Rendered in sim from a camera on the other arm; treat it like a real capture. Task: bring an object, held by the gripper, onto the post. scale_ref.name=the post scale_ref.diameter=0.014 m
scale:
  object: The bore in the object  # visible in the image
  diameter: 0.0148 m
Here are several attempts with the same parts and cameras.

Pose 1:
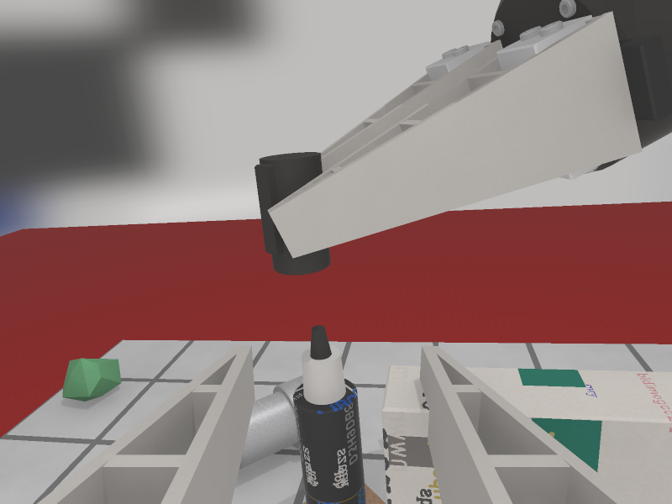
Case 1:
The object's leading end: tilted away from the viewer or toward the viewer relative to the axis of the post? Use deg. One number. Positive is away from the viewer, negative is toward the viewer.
0
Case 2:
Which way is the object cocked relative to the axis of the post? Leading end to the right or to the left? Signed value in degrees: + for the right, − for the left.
0
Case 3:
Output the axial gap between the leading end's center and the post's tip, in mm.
20.7

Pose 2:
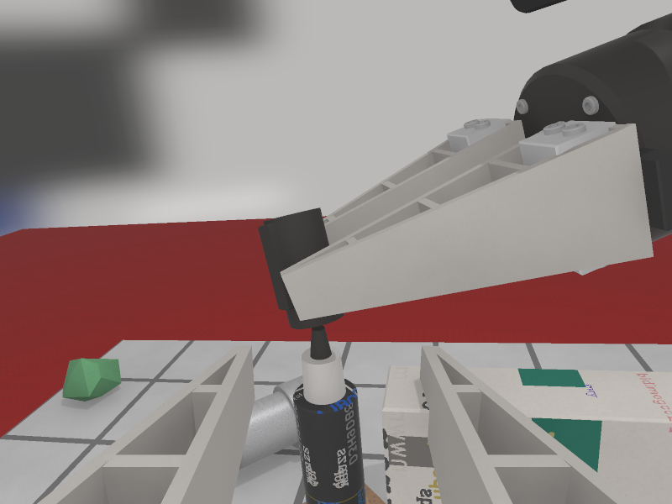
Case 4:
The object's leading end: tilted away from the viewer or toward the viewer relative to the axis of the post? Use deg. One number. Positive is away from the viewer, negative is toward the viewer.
-11
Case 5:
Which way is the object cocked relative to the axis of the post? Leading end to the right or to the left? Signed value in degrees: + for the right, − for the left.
+8
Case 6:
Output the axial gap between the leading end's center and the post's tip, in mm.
4.0

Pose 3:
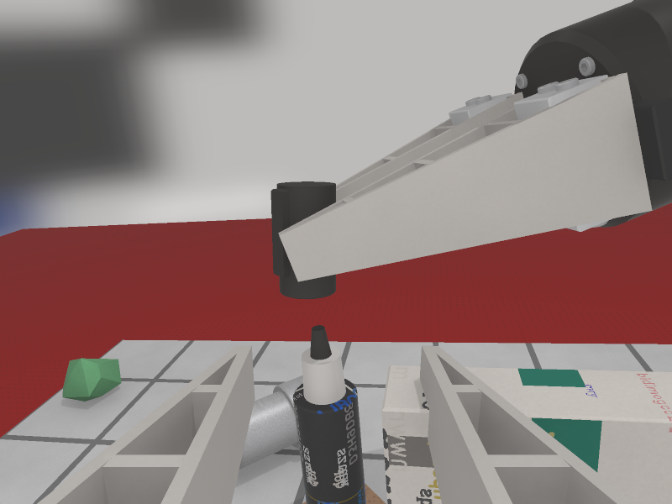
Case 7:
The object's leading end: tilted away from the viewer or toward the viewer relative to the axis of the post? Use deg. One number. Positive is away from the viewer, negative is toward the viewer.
-4
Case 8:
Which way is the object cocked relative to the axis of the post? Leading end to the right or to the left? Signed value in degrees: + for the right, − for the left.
-5
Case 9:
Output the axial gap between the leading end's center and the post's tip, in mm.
12.0
